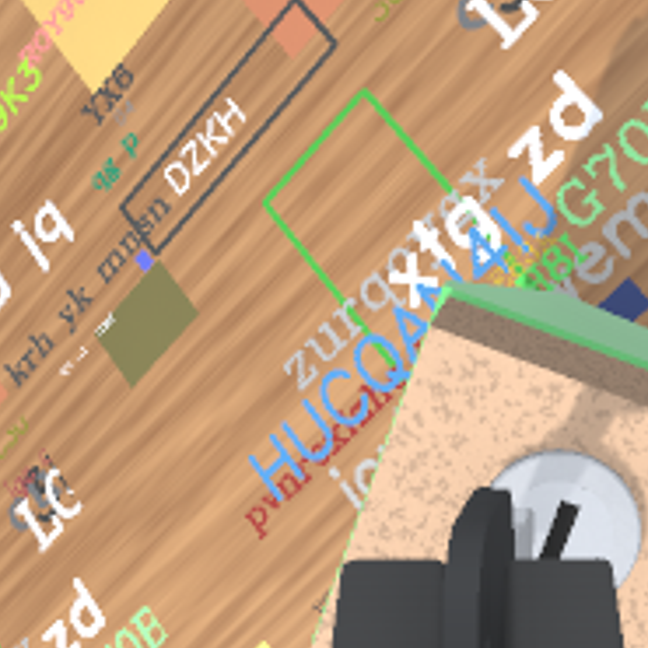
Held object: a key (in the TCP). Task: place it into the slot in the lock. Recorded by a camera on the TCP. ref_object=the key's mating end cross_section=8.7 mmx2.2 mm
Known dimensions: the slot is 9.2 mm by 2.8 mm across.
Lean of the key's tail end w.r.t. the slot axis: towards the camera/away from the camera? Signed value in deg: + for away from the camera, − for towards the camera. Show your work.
Leading end at [526, 521]
30 mm back along its center line: [494, 599]
If it were straight, that would be at [528, 610]
The difference has a component of 12.3 px towards the camera
At about 9.0 px/mm, that's 12.3 / 9.0 = 1.4 mm
Its tail end leans asin(1.4 / 30) = 3° that way, so its leading end points away from the camera
=> -3

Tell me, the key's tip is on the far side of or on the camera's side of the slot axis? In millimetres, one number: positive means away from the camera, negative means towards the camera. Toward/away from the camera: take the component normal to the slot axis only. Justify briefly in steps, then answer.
Leading end at [526, 521], slot at [558, 534]
Gap along the axis ≈ 0.3 mm
Pushed straight in, it lands at [526, 520]
Its miss has a component of 15.5 px towards the camera
Scale that way ≈ 7.21 px/mm
Offset = 15.5 / 7.21 = 2.1 mm
=> -2.1

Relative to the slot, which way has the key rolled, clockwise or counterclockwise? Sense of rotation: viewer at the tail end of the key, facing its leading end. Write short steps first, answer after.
Across its leading end, its midline runs from [518, 521] to [534, 521]
Matched to the slot, that would run from [518, 518] to [533, 524]
So it's rolled about 21° counterclockwise
=> Counterclockwise

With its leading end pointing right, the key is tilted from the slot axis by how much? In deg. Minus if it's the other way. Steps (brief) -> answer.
Leading end at [526, 521]
30 mm back along its center line: [494, 599]
If it were straight, that would be at [528, 610]
The difference has a component of 33.3 px left
At about 9.4 px/mm, that's 33.3 / 9.4 = 3.5 mm
Its tail end leans asin(3.5 / 30) = 7° that way, so its leading end points right
=> +7

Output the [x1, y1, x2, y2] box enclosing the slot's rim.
[536, 499, 580, 568]

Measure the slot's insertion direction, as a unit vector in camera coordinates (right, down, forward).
[0.05, -0.14, 0.99]

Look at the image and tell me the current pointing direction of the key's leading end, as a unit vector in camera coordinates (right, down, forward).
[0.17, -0.10, 0.98]

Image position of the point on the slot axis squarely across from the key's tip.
[558, 535]
